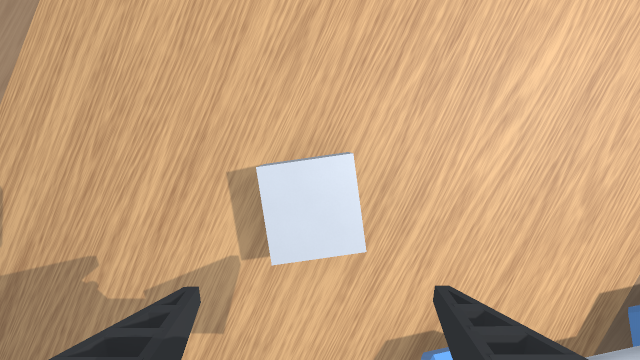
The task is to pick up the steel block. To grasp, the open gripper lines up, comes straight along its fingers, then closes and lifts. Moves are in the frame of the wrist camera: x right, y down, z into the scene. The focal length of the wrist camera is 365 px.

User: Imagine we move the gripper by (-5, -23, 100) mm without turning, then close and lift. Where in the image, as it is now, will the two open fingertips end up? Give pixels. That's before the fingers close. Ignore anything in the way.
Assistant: (247, 201) and (372, 201)

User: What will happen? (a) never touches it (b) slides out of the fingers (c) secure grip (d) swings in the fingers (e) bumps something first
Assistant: c
